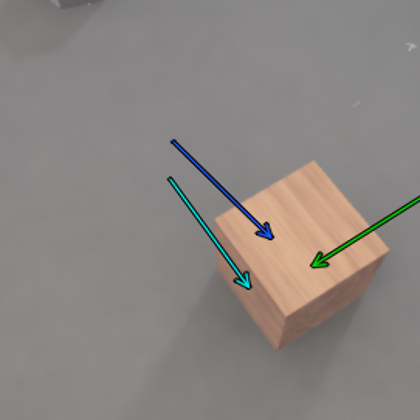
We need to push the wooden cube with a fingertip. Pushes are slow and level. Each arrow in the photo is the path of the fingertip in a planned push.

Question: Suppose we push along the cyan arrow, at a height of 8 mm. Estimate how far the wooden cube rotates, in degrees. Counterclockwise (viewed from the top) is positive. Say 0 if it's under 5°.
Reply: 22

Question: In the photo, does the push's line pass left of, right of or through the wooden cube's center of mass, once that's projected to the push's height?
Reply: Left of it

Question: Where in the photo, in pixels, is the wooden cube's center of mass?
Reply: (294, 260)

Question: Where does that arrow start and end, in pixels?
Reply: From (169, 178) to (248, 286)
